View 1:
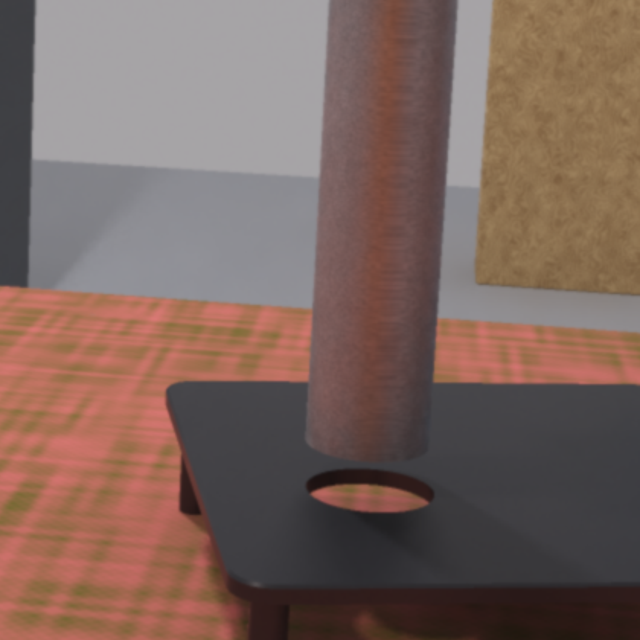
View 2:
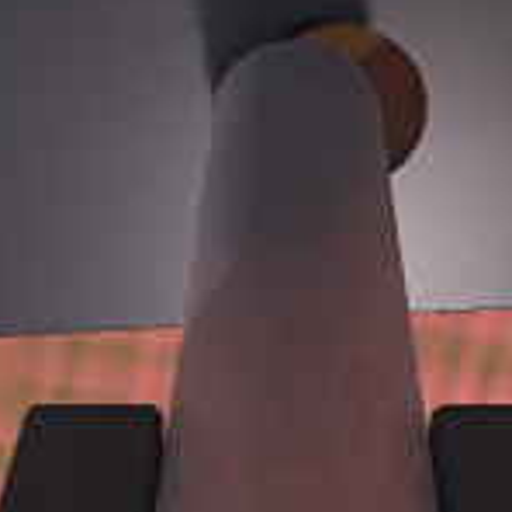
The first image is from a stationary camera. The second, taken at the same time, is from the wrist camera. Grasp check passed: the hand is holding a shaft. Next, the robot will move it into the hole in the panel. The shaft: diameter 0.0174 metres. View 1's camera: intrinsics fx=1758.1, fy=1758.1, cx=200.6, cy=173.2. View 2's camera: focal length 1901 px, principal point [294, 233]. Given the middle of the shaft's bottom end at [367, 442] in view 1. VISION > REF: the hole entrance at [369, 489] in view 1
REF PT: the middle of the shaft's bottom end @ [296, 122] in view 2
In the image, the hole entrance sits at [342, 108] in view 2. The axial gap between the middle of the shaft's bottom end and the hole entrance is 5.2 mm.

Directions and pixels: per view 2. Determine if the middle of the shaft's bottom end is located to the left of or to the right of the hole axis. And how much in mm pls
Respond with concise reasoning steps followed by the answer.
Tip at [296, 122], hole at [342, 108]
Gap along the axis ≈ 5.2 mm
Pushed straight in, it lands at [296, 108]
Its miss has a component of 46.2 px to the left
Scale that way ≈ 9.55 px/mm
Offset = 46.2 / 9.55 = 4.8 mm
Answer: 4.8 mm left

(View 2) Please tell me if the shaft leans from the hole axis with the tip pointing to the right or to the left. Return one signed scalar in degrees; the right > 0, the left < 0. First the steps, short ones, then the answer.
Tip at [296, 122]
50 mm back along its center line: [296, 312]
If it were straight, that would be at [296, 312]
The difference has a component of 0.0 px to the left
At about 12.9 px/mm, that's 0.0 / 12.9 = 0.0 mm
Its rear end leans asin(0.0 / 50) = 0° that way
Answer: 0

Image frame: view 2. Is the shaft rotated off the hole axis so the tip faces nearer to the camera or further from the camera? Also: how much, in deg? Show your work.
If it were straight, the shaft would be seen about 17° from end-on
It's seen about 17° from end-on
Its rear end leans 17 - 17 = 0°
Answer: 0°
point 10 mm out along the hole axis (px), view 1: [374, 420]
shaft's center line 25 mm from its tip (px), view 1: [377, 269]
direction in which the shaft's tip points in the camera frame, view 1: [-0.04, 0.99, 0.16]
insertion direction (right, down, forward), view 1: [-0.04, 0.99, 0.16]
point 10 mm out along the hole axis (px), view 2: [344, 137]
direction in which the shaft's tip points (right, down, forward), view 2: [0.00, -0.35, 0.94]
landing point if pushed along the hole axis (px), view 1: [365, 477]
